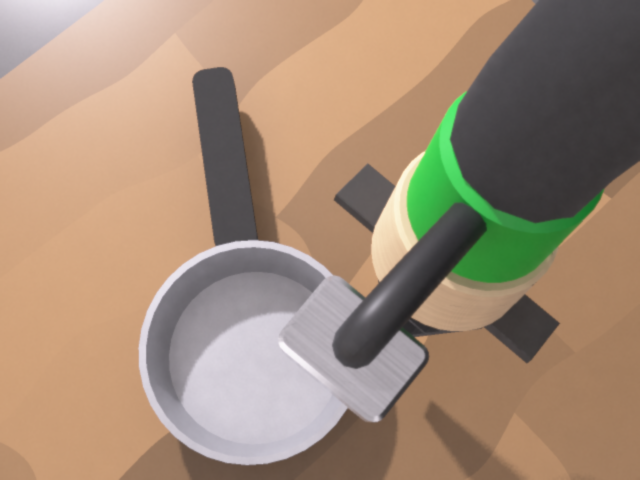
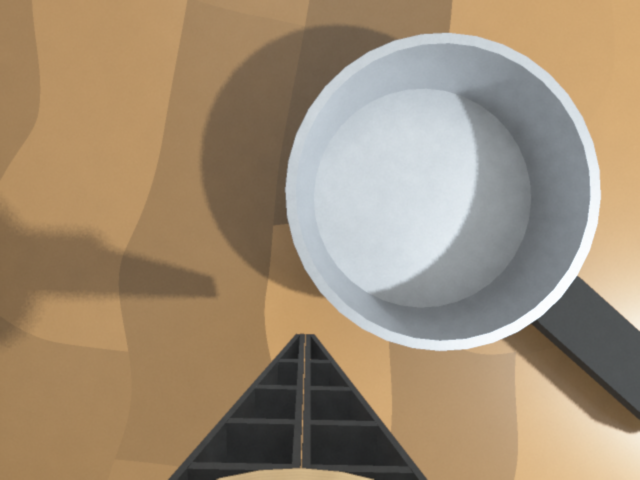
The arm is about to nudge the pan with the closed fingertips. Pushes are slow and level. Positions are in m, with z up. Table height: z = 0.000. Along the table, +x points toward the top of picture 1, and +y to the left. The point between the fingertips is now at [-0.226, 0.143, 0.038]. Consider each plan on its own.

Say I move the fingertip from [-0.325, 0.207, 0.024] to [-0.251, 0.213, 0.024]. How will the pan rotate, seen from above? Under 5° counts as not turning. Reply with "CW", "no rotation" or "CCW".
no rotation

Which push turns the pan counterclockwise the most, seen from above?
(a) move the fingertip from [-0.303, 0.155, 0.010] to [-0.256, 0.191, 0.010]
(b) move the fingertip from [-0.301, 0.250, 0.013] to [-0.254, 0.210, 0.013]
(b)

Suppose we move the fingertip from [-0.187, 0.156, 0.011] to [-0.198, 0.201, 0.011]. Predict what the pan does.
It slides, and turns counterclockwise by about 5° (seen from above).

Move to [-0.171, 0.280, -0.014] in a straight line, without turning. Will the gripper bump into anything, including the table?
Yes

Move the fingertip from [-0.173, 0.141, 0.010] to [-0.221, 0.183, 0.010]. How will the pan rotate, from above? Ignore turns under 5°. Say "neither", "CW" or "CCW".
CW

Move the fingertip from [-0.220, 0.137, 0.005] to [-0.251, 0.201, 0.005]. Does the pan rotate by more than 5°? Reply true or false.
true

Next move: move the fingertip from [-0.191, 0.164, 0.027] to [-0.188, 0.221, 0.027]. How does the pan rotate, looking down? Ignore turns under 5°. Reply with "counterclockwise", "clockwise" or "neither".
counterclockwise

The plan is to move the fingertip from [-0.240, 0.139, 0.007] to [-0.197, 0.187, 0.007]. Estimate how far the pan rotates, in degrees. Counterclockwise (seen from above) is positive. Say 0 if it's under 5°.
25

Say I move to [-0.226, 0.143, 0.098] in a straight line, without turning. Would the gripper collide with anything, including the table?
No

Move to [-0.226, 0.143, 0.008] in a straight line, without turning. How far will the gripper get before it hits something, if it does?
All the way
